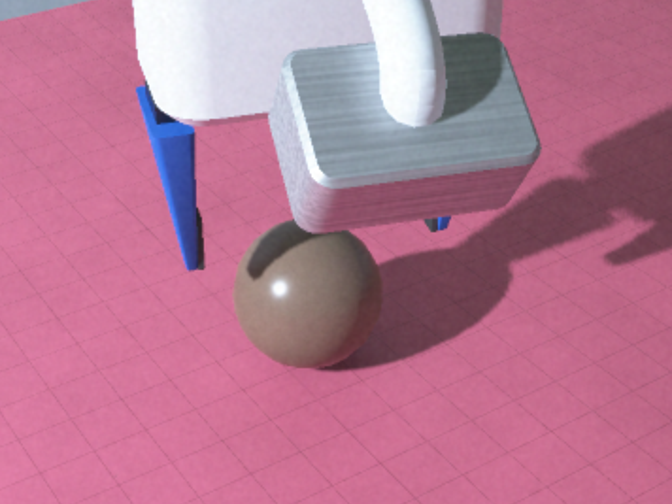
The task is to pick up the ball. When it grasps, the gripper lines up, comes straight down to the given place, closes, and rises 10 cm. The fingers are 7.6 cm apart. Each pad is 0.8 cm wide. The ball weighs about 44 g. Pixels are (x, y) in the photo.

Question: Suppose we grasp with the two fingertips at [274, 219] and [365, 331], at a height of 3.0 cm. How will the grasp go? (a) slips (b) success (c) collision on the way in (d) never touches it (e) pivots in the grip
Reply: b
